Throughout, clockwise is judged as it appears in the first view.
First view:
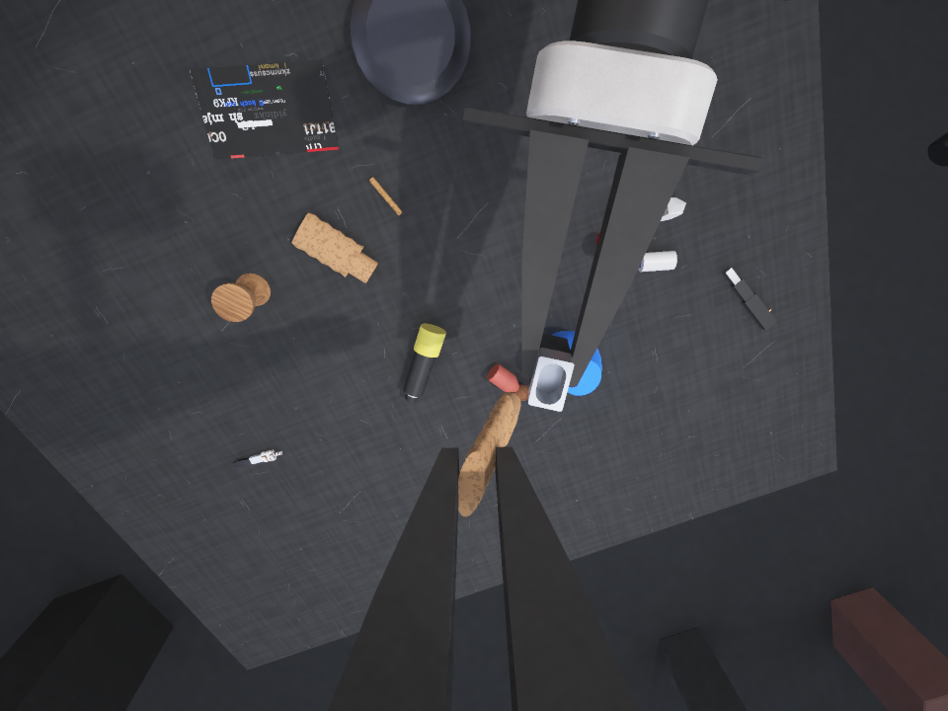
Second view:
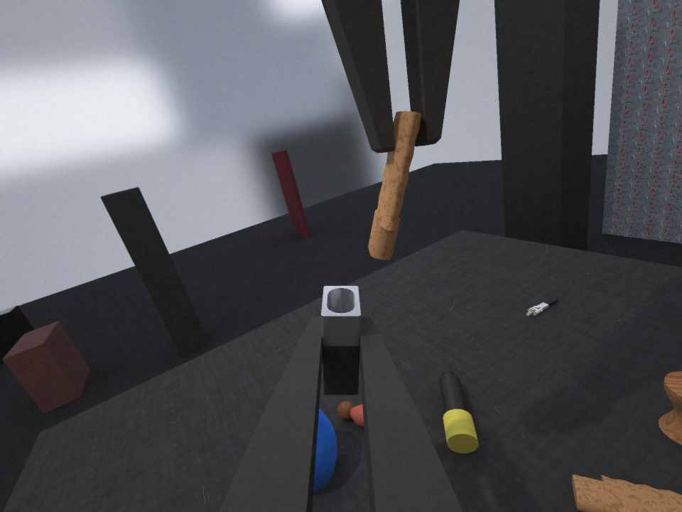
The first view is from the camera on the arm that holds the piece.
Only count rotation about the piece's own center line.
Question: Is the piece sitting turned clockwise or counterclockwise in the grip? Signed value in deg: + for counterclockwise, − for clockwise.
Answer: -11

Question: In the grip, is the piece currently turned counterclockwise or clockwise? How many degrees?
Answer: Clockwise, 11°
